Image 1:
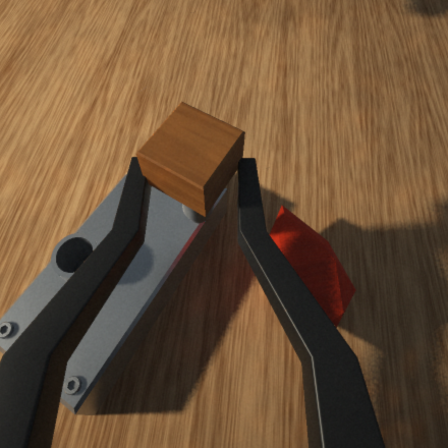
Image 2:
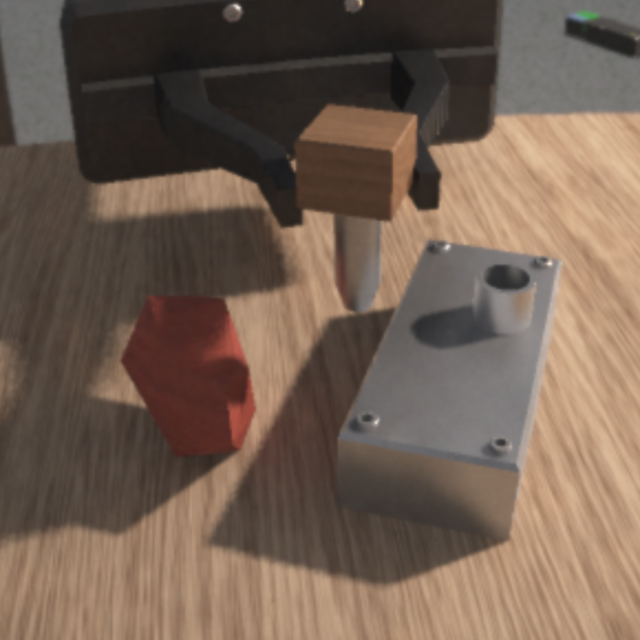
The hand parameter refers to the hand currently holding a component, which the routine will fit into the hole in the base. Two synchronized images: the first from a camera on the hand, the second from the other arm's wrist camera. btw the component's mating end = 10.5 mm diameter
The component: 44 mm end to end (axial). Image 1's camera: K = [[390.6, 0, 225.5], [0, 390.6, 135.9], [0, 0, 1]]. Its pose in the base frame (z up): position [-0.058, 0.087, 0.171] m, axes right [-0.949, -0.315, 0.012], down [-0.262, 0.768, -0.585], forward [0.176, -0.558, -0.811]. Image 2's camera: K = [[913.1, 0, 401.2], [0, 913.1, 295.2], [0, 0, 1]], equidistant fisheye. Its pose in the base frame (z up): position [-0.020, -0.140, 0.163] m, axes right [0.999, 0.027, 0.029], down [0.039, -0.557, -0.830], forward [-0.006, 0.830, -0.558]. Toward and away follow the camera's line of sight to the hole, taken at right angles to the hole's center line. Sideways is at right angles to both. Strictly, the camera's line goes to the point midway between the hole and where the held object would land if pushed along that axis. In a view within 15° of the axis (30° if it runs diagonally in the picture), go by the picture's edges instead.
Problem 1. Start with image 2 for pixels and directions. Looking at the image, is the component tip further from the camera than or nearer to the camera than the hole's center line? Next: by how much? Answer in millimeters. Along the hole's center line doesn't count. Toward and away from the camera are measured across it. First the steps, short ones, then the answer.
Image 2: leading end at (357, 303), hole at (506, 277)
Image 1: leading end at (198, 214), hole at (74, 254)
Let g be the gap along the axis, d the offset away from image 2's camera, and s the offset to the right in image 2
s ≈ -35.9 mm
In image 2 it looks -9.8 mm out along the axis: 0.85 g + 0.53 d + 0.05 s = -9.8
In image 1 it looks 37.6 mm across the axis (right is positive): -0.93 d - 0.37 s = 37.6
Solving: g = 6.9 mm, d = -26.1 mm
=> Nearer, 26.1 mm
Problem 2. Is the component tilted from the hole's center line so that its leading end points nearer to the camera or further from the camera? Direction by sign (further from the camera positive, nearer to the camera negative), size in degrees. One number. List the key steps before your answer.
If it were straight, the component would be seen about 56° from end-on
It's seen about 56° from end-on
Its top leans 56 - 56 = 0°
=> 0
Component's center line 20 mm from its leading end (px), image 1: (196, 186)
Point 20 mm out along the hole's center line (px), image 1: (54, 232)
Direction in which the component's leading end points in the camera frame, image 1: [-0.01, 0.58, 0.81]
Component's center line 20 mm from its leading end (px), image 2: (357, 228)
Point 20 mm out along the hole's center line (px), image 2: (513, 209)
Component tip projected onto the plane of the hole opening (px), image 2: (357, 328)
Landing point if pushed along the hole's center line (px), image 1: (199, 222)
